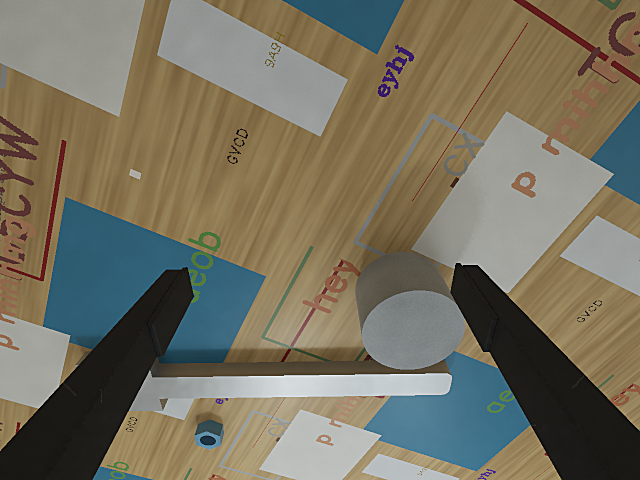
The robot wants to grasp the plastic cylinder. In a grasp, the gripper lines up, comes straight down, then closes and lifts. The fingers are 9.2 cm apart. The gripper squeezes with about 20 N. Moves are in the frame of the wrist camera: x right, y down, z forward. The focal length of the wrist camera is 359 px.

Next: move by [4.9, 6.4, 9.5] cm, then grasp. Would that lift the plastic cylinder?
No
